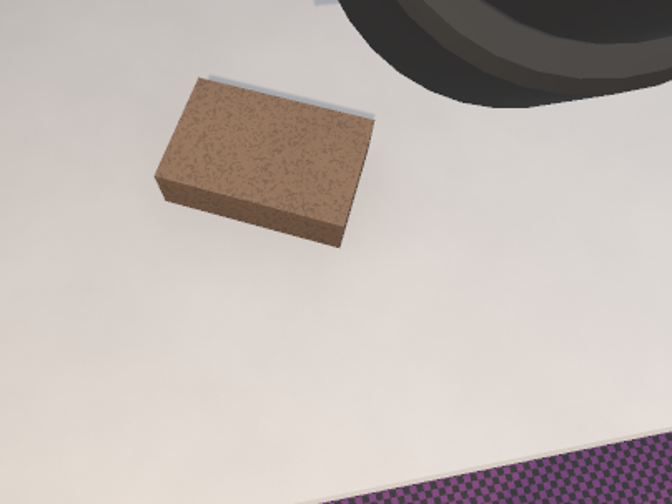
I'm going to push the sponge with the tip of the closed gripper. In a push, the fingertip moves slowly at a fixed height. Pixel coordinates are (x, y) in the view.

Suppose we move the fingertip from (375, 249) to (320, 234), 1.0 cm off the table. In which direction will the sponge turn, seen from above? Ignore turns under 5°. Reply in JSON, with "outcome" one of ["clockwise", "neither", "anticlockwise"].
{"outcome": "clockwise"}
